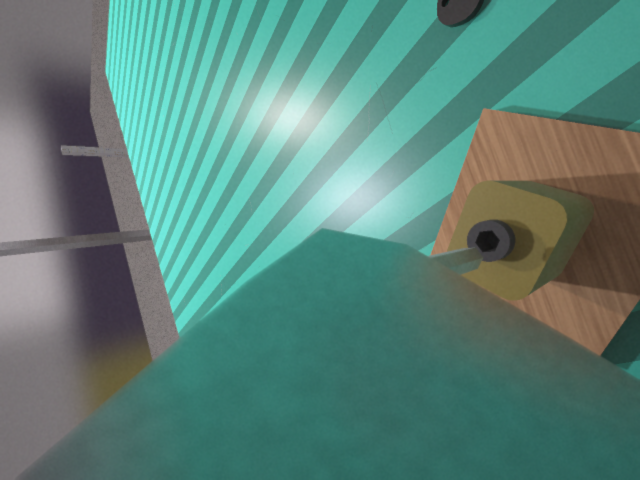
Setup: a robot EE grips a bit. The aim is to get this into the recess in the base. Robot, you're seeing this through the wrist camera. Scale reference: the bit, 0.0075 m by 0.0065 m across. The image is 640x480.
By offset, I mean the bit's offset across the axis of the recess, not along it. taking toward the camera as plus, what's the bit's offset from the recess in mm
-1.7 mm
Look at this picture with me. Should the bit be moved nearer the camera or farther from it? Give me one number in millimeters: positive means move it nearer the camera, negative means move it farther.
+1.7 mm
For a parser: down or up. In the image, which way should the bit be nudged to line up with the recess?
up
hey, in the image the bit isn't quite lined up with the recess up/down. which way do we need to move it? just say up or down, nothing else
up
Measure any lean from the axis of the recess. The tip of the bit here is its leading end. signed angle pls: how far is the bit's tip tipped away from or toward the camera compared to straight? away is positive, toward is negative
+5.1°
